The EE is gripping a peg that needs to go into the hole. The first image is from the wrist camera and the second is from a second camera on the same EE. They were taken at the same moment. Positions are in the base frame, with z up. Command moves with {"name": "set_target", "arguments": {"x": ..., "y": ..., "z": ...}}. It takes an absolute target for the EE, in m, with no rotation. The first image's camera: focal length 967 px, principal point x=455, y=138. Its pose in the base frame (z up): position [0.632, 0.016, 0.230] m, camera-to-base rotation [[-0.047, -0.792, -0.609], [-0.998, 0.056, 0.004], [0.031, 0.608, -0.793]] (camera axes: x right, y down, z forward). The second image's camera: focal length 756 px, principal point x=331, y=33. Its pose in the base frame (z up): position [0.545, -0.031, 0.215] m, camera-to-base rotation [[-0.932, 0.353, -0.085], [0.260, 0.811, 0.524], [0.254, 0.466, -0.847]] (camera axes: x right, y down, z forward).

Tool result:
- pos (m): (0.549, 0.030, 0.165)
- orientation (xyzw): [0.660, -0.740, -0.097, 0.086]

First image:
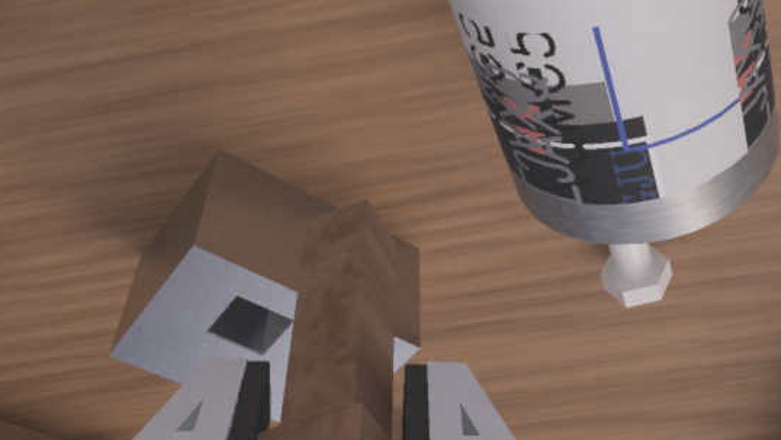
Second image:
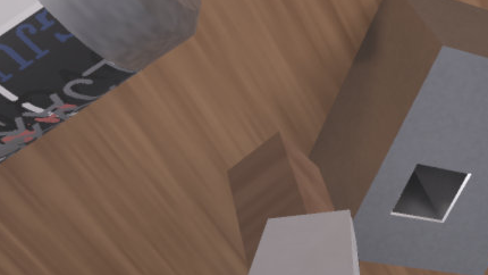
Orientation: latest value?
[0.660, -0.740, -0.097, 0.086]
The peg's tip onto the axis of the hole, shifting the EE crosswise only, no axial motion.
{"name": "set_target", "arguments": {"x": 0.530, "y": 0.046, "z": 0.165}}
